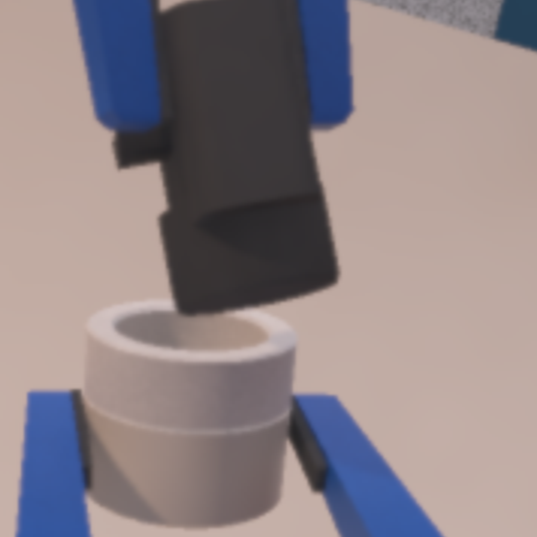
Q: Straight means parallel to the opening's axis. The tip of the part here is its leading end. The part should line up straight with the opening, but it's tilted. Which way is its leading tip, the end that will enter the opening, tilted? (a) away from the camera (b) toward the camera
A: b
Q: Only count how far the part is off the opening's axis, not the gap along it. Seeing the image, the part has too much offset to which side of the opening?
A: The right
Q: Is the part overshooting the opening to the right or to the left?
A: right
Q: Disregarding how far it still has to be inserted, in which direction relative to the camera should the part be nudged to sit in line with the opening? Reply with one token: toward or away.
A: away
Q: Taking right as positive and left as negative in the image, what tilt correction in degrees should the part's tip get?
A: -15°
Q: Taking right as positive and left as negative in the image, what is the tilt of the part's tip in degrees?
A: 15°
